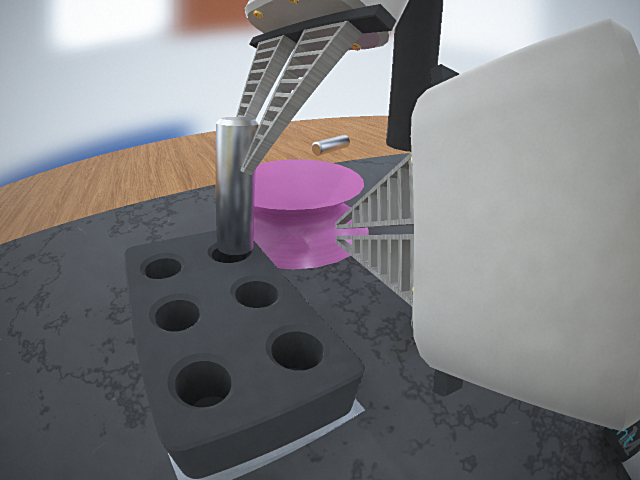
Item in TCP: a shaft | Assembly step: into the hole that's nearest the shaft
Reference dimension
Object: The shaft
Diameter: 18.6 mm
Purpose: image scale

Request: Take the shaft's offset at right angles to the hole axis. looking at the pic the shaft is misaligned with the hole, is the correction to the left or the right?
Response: to the left

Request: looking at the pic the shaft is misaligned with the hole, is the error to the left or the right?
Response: to the right

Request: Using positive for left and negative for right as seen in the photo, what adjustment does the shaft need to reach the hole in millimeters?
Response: +3.1 mm
